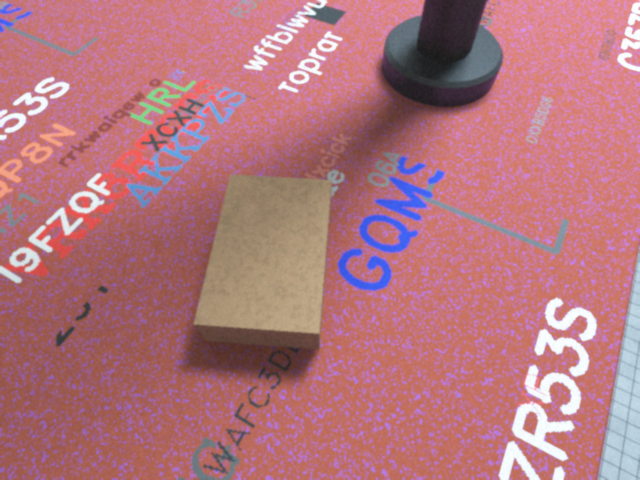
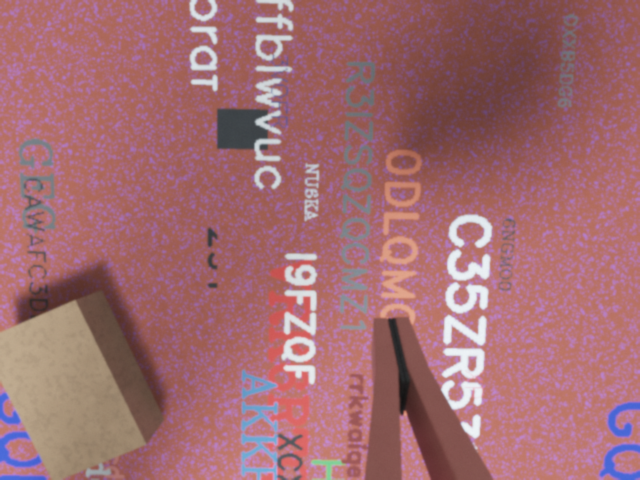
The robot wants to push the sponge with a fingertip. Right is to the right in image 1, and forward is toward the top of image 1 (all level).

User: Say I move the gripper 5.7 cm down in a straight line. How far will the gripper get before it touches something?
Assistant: All the way
